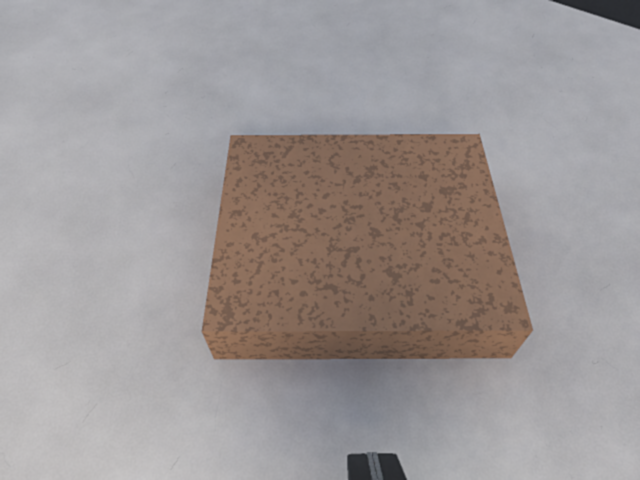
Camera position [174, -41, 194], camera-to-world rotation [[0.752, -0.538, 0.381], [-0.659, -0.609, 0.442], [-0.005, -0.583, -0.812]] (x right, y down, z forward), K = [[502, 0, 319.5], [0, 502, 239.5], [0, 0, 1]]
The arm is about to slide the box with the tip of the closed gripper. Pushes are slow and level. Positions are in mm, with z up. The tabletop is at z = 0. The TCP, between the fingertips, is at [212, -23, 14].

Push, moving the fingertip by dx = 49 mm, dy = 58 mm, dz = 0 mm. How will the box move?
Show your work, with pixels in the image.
The push goes from [371, 459] to [357, 268].
In the image, it goes mostly up.
The center of mass is at [358, 236].
The push's line passes through the center of mass.
Pushing up, through the center of mass, slides it with almost no turn.
Answer: It slides along with almost no turn.

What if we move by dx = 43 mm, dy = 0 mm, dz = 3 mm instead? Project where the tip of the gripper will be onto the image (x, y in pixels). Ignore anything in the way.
[456, 374]
